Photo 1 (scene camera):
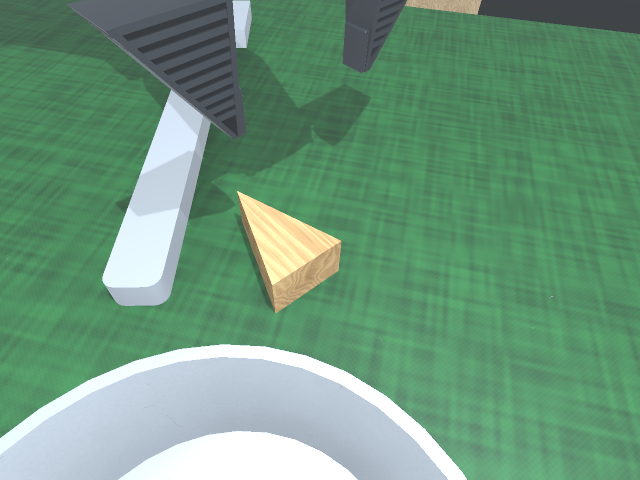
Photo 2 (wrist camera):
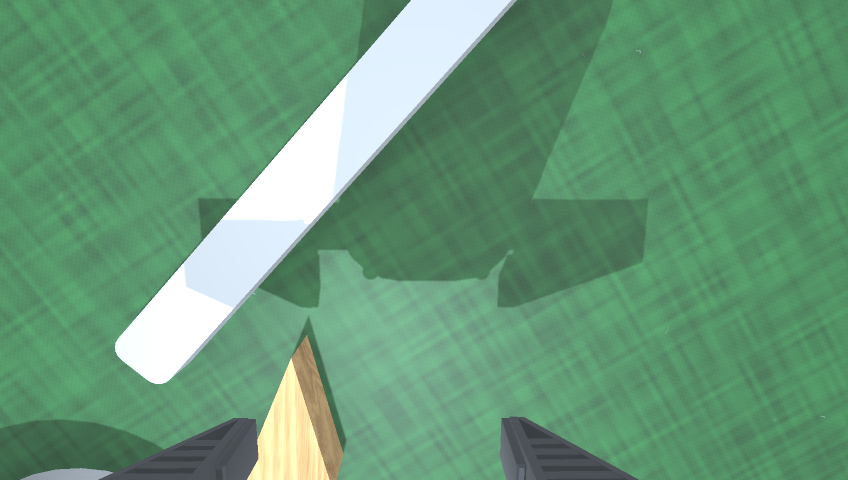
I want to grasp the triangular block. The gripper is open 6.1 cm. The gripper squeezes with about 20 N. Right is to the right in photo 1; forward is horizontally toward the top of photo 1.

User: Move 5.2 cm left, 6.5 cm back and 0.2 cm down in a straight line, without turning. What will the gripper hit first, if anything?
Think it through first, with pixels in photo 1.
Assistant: Path of the gripper's tip: (299, 95) to (116, 215)
Height above the table: 5.4 cm to 5.2 cm
Nothing is in the way.
Answer: Nothing
